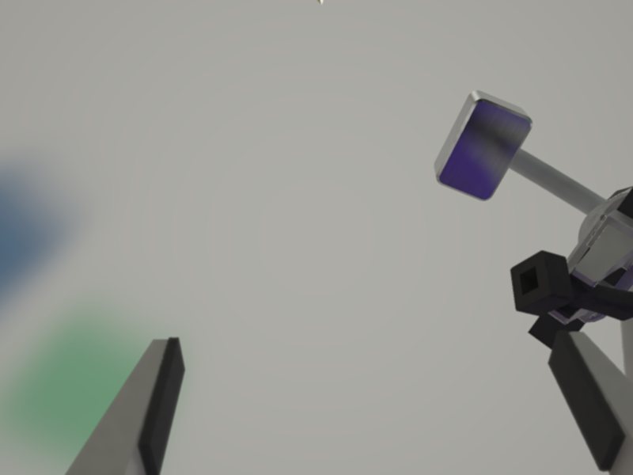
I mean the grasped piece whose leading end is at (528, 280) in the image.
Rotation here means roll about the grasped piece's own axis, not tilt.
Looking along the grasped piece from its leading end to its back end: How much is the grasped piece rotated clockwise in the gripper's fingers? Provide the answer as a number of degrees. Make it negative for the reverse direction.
30
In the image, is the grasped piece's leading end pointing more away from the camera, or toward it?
Toward
